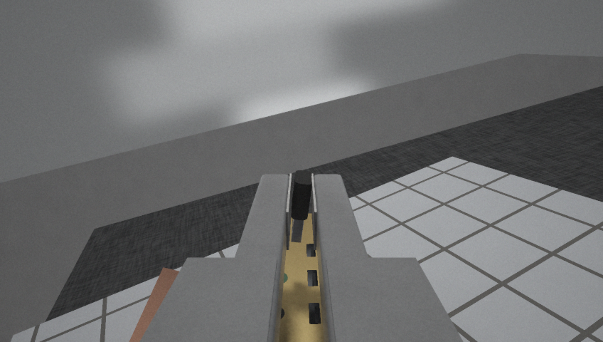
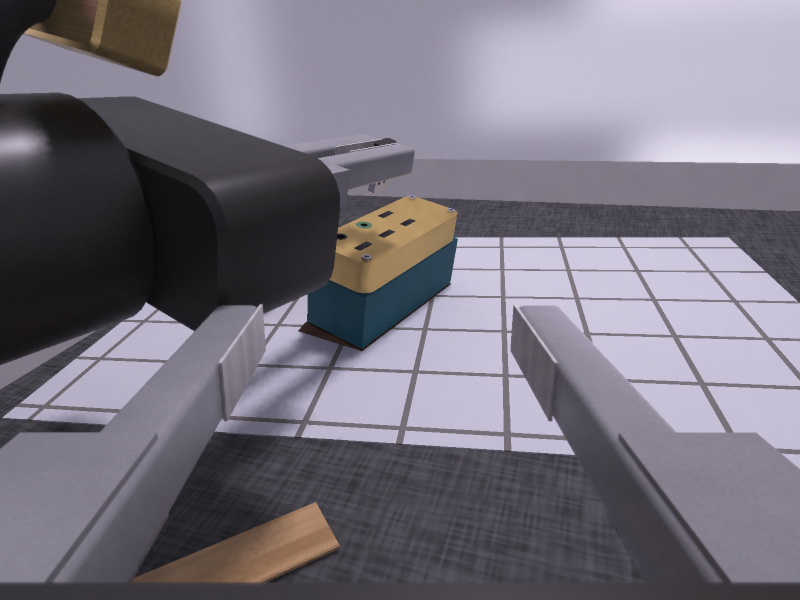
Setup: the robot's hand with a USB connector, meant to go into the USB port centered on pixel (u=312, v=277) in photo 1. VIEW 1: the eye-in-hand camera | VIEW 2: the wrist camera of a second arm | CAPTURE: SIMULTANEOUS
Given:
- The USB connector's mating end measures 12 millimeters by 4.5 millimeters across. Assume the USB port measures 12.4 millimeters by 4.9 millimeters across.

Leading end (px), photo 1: x=296, y=235
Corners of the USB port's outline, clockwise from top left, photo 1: x=307, y=269, x=316, y=269, x=318, y=286, x=307, y=286
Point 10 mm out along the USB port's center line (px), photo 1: x=312, y=260
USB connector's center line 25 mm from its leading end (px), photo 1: x=302, y=185
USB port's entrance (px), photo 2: x=386, y=233
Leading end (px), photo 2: x=376, y=190
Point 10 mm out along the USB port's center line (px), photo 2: x=388, y=218
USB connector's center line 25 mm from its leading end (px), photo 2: x=384, y=149
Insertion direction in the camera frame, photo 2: [-0.09, 0.85, 0.52]
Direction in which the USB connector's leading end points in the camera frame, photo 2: [-0.18, 0.80, 0.58]
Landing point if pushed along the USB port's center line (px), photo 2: x=373, y=231
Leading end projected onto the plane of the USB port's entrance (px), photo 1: x=296, y=281
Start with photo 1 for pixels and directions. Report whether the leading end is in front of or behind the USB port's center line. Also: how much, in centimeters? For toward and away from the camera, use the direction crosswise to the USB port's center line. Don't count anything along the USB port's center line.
In front, 0.3 cm
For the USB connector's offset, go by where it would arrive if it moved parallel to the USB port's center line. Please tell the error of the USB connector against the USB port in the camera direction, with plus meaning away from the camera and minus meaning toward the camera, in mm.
-3 mm
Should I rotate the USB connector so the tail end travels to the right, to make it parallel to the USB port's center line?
No
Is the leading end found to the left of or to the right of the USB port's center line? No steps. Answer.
Left
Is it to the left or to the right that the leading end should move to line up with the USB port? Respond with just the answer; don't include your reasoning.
Right
